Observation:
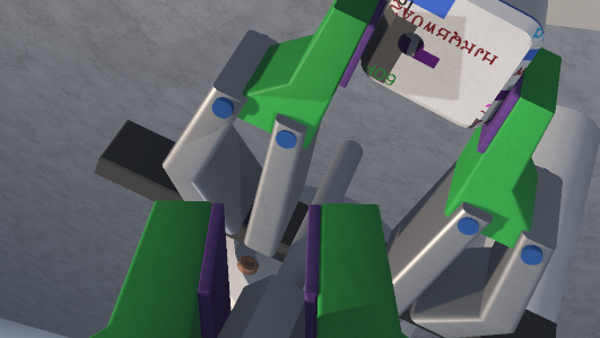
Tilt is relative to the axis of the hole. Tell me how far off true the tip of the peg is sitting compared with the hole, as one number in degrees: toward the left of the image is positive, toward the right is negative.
-2°
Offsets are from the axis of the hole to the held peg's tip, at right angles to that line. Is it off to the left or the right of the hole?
left
